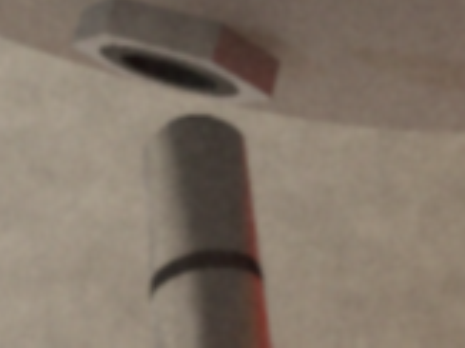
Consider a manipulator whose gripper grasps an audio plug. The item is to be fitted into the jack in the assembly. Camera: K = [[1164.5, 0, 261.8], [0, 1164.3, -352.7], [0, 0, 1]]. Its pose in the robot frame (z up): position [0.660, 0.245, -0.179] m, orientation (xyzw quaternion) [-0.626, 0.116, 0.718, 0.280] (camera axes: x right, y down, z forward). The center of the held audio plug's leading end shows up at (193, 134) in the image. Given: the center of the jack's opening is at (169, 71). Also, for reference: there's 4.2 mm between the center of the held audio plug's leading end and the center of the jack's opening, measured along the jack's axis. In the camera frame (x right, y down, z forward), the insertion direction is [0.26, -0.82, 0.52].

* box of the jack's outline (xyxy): [120, 53, 218, 88]
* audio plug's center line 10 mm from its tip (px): (208, 298)
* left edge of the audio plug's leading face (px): (158, 134)
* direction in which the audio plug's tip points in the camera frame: [-0.13, -0.56, 0.81]
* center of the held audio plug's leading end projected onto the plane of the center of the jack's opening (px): (211, 67)
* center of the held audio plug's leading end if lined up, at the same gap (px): (150, 134)

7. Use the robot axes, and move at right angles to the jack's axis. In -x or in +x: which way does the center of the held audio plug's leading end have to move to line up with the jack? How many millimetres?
-x, 5 mm

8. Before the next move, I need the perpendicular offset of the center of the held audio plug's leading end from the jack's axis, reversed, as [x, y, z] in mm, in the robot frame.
[-4.6, 0.0, 3.5]

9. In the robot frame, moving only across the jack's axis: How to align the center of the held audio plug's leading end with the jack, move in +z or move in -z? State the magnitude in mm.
+z, 4 mm

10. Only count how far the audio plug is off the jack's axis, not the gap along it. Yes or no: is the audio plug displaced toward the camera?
Yes

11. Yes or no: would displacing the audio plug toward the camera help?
No

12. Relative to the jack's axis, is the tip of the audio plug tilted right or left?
left

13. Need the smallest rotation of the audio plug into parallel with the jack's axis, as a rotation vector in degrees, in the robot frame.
[-23, 0, -22]

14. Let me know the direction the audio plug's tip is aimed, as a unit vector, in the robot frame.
[-0.36, 0.85, 0.38]

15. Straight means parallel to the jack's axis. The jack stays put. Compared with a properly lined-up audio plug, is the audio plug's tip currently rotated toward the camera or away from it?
The tip is rotated 27° away from the camera.
